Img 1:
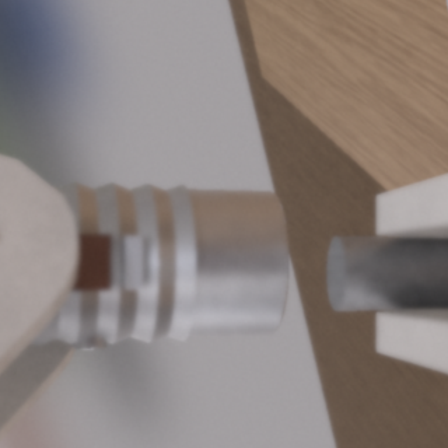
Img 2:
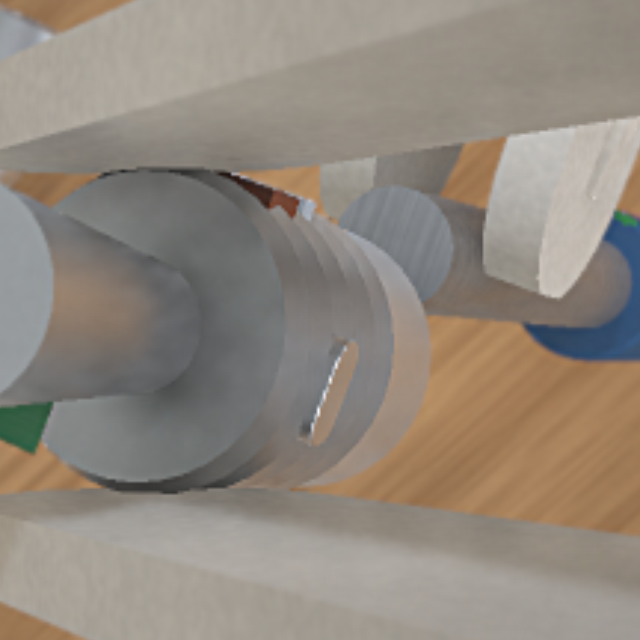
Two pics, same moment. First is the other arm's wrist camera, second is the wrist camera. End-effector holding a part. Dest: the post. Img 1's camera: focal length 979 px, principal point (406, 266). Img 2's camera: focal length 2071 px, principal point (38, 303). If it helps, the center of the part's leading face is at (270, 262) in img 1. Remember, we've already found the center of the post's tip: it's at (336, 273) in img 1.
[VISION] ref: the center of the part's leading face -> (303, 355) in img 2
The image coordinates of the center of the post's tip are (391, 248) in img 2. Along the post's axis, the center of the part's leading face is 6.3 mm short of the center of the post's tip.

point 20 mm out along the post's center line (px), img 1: (167, 273)
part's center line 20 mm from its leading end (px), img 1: (107, 263)
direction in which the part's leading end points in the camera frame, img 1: [0.93, 0.00, 0.38]
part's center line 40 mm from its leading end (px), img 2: (63, 312)
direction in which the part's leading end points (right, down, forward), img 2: [0.43, 0.08, 0.90]
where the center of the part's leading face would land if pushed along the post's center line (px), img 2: (333, 355)
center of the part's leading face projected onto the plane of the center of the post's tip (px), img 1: (318, 262)
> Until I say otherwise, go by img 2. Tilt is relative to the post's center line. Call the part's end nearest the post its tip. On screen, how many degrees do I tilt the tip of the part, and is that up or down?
3°, up
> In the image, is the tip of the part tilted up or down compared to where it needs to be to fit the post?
down
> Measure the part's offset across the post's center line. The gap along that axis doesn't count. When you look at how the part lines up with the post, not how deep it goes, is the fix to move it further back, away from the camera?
No
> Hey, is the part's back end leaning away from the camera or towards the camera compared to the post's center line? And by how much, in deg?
towards, 1°
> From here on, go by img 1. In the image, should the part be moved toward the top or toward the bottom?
Bottom
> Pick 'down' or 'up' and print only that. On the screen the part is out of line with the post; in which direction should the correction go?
down
